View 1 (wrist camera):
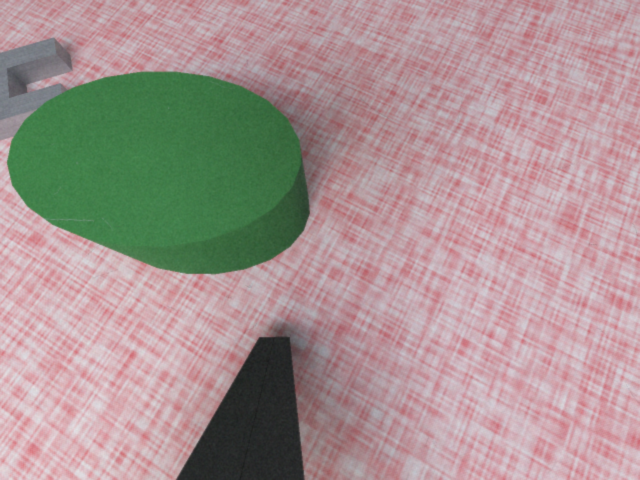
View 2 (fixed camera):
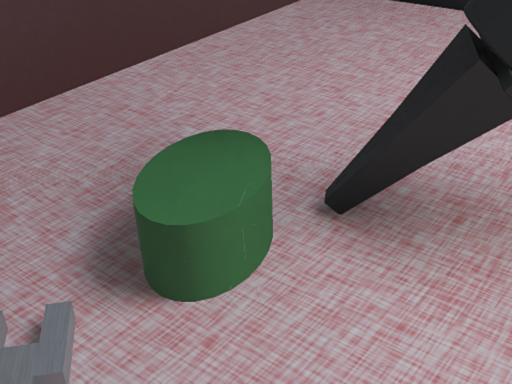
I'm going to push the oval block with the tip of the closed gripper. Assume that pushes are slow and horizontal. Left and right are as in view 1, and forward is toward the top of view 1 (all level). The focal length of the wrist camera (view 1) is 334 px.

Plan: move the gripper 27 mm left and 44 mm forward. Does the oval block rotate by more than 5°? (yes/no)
no

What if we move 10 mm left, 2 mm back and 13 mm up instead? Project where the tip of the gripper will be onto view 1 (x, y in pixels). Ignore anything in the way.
[241, 354]

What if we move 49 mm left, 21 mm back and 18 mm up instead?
[110, 417]
